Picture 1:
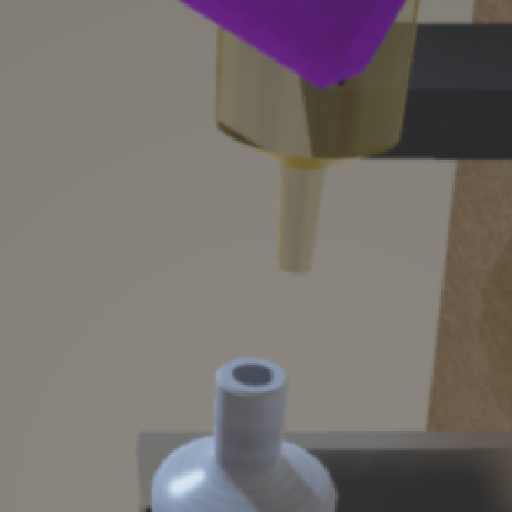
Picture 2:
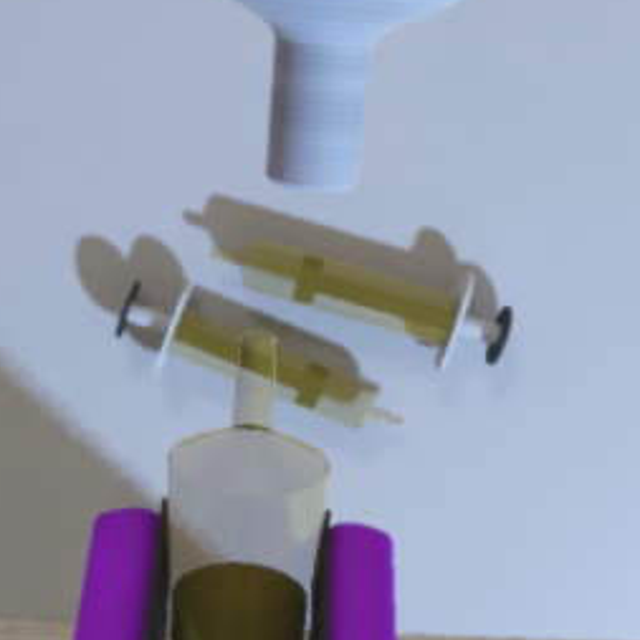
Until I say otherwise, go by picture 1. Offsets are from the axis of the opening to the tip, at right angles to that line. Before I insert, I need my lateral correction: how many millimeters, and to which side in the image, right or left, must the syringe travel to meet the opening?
3.2 mm, left

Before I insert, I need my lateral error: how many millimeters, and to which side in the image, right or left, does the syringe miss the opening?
3.2 mm, right

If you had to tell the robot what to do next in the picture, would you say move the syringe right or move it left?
I'd say move it left.

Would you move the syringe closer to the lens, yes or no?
No

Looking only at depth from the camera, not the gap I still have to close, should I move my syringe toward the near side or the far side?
Toward the far side.
